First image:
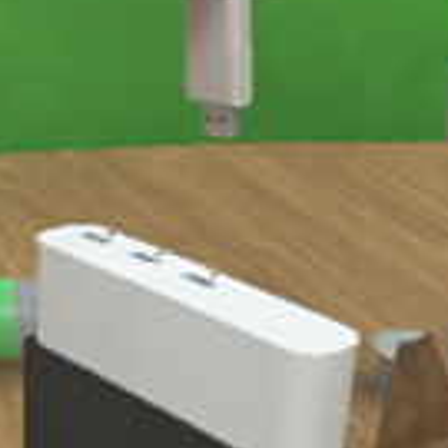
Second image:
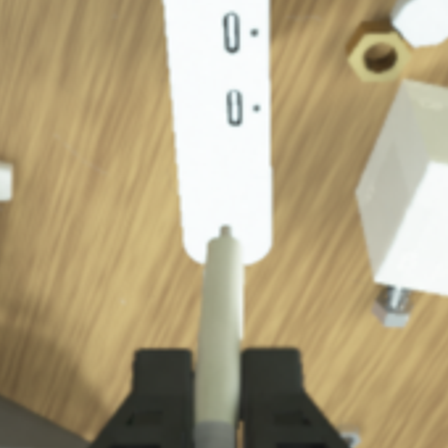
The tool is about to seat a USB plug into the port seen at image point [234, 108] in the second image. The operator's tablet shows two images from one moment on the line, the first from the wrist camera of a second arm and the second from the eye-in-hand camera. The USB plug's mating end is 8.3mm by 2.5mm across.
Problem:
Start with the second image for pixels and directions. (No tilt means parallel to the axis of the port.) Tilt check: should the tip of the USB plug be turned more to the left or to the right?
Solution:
left

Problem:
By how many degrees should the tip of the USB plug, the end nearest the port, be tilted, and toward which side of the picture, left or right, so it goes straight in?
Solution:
3° to the left

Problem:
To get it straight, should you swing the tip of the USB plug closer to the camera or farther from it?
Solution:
closer

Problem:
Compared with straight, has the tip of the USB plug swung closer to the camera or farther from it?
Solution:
farther

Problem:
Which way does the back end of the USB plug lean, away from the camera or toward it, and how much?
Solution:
Toward the camera, 4 degrees.

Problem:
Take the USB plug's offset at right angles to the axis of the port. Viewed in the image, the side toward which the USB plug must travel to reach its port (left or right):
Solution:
Right

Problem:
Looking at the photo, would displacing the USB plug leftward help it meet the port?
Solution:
No

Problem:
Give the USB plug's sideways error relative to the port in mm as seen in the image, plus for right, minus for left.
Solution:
-2.4 mm

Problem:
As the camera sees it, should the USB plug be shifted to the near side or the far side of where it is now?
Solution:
the near side

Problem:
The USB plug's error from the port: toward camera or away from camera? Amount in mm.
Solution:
Away from camera, 5.4 mm.

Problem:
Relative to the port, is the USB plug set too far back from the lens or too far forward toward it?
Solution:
Too far back from the lens, 5.4 mm.
